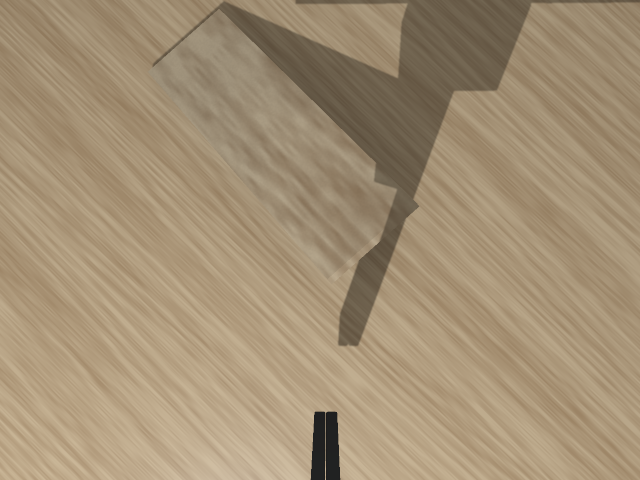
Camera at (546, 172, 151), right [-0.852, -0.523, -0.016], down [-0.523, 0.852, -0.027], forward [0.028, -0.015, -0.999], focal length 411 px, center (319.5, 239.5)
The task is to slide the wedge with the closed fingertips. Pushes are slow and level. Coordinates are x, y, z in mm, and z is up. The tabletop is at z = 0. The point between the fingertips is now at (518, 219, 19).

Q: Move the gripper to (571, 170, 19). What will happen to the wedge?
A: It slides along with almost no turn.
